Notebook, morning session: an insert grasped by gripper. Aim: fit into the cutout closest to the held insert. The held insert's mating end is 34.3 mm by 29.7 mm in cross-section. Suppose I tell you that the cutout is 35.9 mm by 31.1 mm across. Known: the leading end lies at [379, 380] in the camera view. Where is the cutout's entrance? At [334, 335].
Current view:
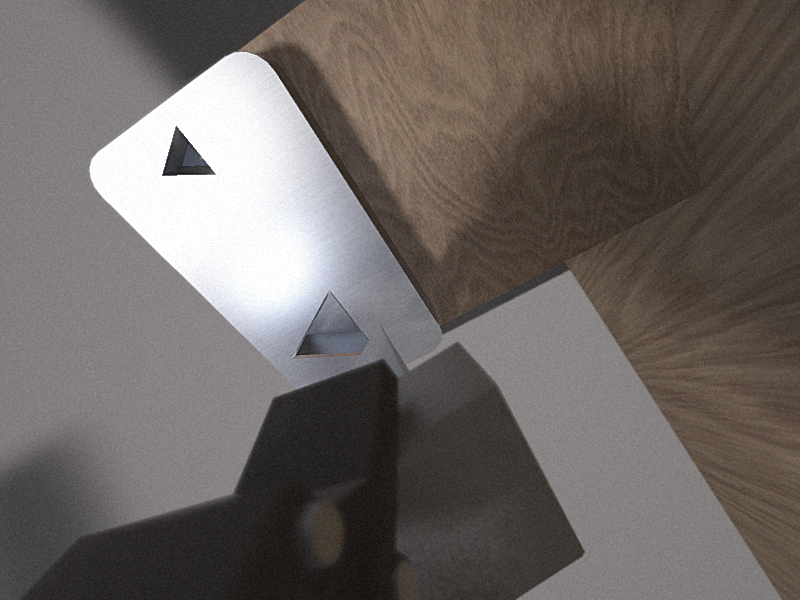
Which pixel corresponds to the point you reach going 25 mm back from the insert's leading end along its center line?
[394, 427]
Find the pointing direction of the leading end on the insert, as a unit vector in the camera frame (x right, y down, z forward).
[-0.22, -0.29, 0.93]
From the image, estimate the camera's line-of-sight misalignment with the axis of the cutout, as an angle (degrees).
35
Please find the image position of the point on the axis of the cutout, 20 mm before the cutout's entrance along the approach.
[330, 365]
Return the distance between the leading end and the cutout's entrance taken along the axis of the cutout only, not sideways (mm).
42.9
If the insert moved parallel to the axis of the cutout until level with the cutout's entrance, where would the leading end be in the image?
[375, 310]
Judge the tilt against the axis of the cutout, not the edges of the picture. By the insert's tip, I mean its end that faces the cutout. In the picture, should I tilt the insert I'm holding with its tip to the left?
No
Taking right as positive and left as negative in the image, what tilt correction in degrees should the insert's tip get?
7°
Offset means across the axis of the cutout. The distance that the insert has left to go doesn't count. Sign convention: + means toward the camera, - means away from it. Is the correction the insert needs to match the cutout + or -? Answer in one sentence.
The correction is -.
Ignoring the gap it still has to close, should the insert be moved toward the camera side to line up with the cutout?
No
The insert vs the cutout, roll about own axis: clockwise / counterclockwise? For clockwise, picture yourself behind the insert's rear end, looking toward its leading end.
Clockwise
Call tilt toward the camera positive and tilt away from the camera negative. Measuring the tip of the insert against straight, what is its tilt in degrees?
-13°
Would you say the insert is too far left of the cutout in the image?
No
